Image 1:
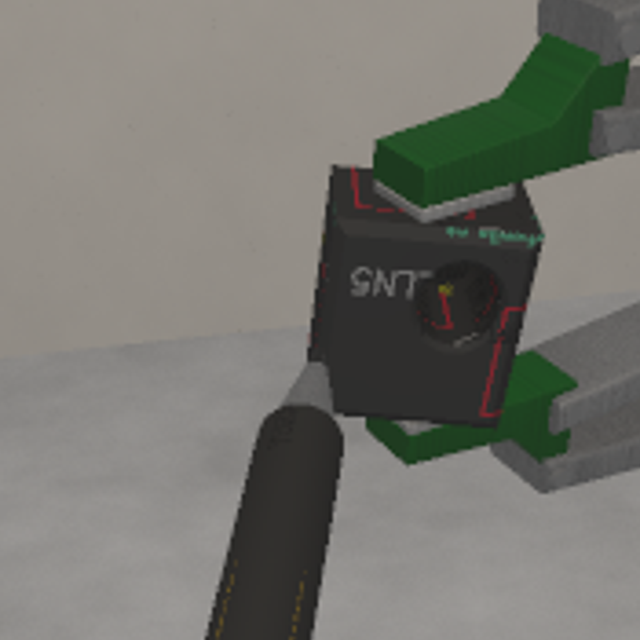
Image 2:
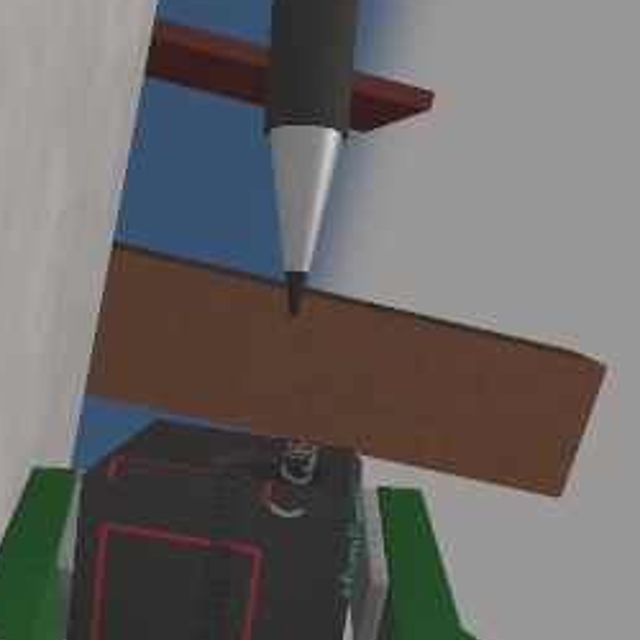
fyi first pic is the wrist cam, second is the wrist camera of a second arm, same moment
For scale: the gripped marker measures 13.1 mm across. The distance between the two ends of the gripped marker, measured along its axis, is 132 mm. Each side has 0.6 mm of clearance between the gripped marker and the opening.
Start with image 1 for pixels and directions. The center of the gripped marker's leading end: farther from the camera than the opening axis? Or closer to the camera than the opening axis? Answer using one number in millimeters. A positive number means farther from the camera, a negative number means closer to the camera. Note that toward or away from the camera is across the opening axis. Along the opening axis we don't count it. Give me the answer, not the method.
-5.7
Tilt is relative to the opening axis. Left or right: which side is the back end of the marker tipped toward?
Left
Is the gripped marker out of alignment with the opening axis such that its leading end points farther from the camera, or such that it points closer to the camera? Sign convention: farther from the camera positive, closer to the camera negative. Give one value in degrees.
-3
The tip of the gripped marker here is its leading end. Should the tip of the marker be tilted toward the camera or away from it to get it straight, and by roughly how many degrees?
Away from the camera, 3°
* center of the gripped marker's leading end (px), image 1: (319, 351)
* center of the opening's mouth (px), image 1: (459, 308)
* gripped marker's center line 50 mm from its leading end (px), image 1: (282, 530)
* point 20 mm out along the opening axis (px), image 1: (471, 357)
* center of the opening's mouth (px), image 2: (272, 466)
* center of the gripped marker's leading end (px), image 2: (293, 316)
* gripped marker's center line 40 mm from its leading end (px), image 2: (311, 53)
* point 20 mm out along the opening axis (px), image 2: (292, 320)
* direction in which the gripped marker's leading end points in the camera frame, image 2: [-0.06, 0.99, 0.11]
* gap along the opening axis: 19.0 mm
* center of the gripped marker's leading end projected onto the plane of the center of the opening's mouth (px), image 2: (276, 433)
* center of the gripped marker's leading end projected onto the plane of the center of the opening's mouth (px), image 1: (318, 304)
